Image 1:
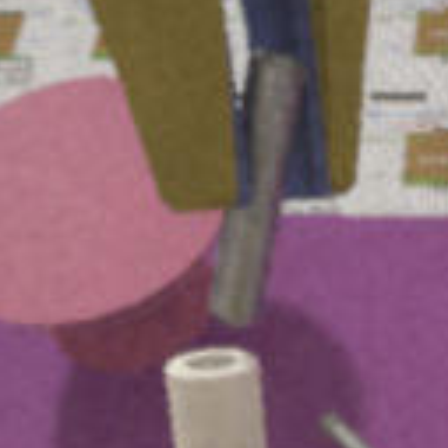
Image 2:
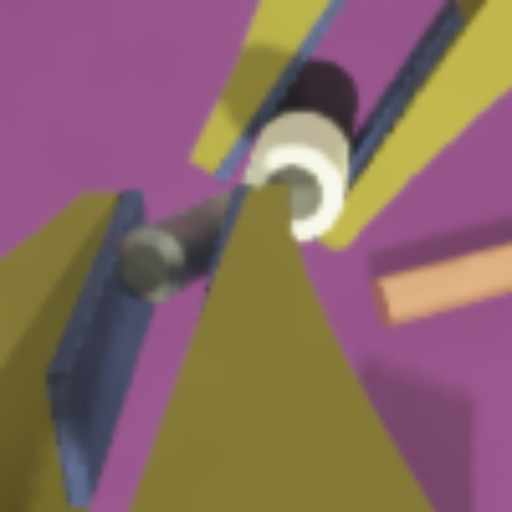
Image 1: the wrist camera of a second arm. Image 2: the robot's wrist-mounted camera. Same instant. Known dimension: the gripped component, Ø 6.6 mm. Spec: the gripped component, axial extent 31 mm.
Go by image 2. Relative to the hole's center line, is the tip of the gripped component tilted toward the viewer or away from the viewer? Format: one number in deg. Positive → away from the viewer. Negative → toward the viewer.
6
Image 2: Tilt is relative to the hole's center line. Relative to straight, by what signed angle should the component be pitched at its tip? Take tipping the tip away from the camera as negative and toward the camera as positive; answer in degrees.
+6°
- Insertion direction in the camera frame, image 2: [-0.03, -0.32, 0.95]
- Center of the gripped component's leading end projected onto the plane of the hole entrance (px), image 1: (237, 354)
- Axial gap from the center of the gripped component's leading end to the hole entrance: 4.4 mm
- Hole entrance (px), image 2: (292, 194)
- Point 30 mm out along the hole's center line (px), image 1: (183, 95)
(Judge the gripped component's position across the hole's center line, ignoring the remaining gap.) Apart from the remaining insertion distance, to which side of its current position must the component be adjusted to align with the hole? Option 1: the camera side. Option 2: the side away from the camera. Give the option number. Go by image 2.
1
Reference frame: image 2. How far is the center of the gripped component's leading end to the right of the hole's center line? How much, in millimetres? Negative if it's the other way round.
-3.4
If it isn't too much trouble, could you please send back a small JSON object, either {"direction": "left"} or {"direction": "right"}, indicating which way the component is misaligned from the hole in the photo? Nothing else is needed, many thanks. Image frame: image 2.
{"direction": "left"}
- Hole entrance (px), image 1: (212, 361)
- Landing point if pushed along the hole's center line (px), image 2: (257, 201)
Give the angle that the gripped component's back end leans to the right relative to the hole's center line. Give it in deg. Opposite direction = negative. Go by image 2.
-14
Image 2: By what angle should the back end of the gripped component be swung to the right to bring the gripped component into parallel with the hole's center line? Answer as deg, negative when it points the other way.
14
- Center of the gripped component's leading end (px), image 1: (234, 320)
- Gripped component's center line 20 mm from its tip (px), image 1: (262, 152)
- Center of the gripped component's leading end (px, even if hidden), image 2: (253, 214)
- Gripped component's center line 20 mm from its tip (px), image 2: (186, 246)
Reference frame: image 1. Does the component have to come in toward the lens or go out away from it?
in
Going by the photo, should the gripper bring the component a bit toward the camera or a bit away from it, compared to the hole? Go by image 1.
A bit toward the camera, 2.3 mm.
